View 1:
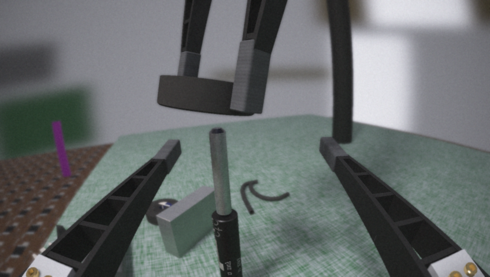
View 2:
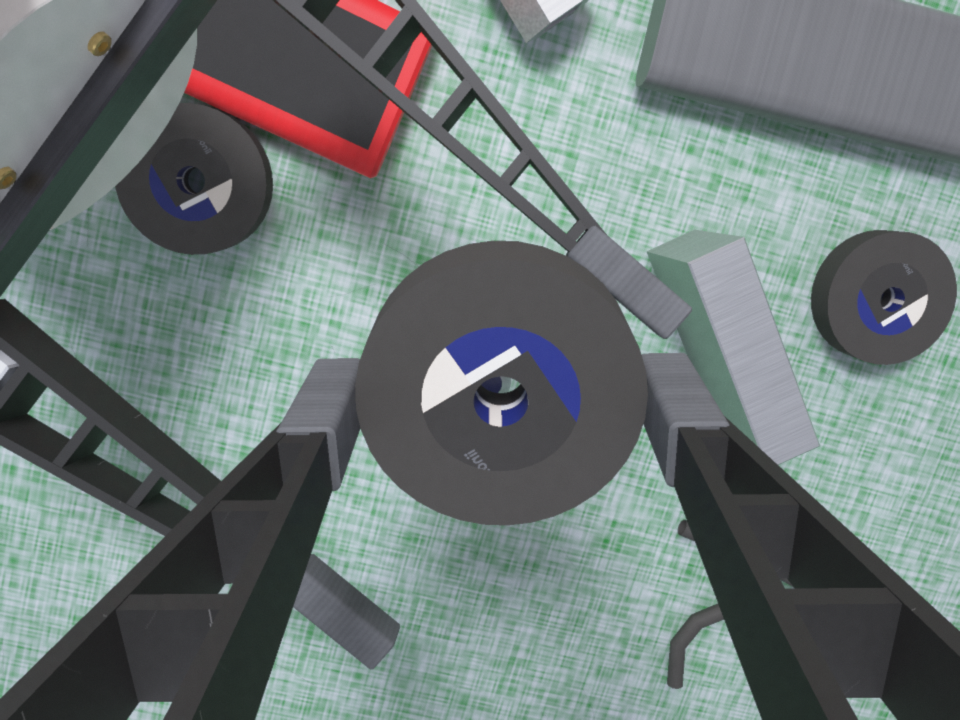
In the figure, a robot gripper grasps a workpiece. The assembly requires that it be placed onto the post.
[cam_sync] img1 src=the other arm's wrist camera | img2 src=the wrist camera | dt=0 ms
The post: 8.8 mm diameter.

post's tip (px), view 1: (217, 128)
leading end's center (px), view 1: (205, 108)
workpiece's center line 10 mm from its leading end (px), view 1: (208, 88)
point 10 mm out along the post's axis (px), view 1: (215, 108)
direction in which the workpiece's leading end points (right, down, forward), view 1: [-0.15, 0.97, 0.19]
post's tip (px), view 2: (489, 384)
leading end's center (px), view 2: (500, 370)
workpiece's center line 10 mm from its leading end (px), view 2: (500, 393)
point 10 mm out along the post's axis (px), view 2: (494, 397)
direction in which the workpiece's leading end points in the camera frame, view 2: [0.02, -0.37, 0.93]
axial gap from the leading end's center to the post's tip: 10 mm
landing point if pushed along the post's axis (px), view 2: (495, 357)
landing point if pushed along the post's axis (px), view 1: (207, 129)
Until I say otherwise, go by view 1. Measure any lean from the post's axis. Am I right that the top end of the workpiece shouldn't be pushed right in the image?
Yes
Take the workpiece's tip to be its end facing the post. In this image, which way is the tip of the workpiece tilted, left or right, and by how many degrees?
Left, 11.2 degrees
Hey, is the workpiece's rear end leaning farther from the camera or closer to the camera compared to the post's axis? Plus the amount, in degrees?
0.3 deg farther
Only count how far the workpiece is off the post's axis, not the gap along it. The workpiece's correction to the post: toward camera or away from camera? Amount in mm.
Away from camera, 2 mm.
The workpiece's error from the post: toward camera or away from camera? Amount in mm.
Toward camera, 2 mm.
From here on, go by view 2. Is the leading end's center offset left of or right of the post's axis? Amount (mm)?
1 mm right
